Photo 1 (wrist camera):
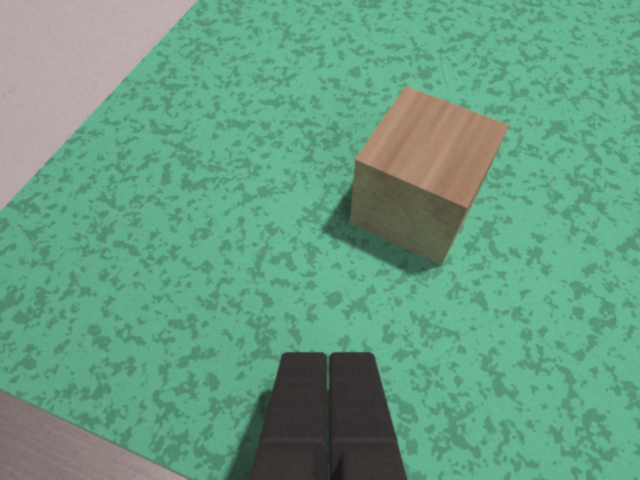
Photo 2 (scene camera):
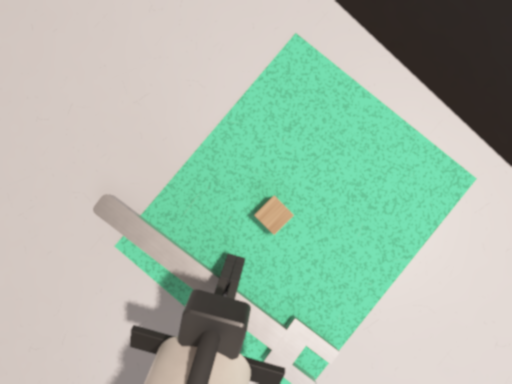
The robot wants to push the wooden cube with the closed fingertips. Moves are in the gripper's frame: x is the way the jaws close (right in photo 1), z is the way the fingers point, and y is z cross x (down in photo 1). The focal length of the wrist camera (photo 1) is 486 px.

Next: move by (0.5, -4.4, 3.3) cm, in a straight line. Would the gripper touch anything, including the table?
Yes.

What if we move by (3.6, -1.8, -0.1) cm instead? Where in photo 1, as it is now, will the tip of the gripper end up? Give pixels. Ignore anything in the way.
(508, 325)

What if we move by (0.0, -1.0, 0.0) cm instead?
(328, 358)
